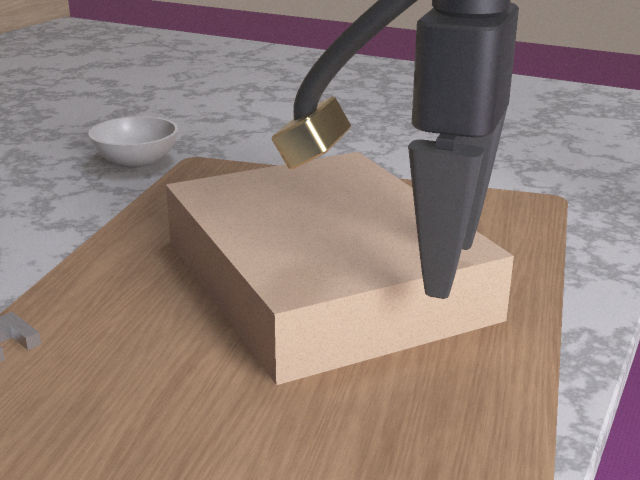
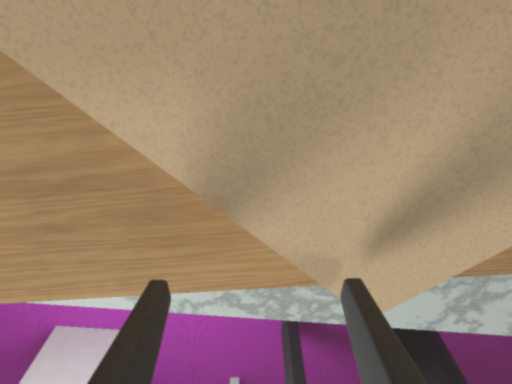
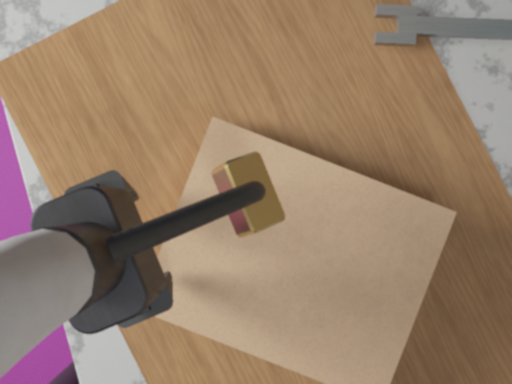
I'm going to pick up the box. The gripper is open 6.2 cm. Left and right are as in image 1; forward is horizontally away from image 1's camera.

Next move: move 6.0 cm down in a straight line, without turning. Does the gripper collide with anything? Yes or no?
Yes
